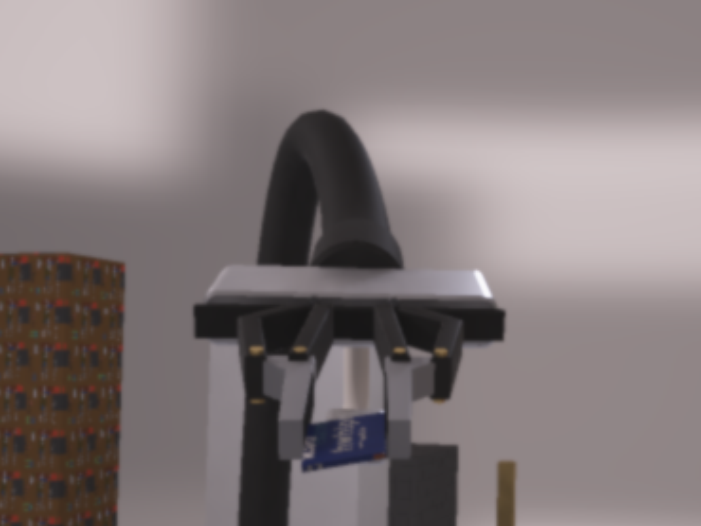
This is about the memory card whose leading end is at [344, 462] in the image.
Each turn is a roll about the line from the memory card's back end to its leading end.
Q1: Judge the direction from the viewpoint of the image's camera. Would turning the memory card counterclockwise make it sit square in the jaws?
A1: no
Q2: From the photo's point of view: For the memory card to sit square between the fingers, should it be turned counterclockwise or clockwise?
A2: clockwise
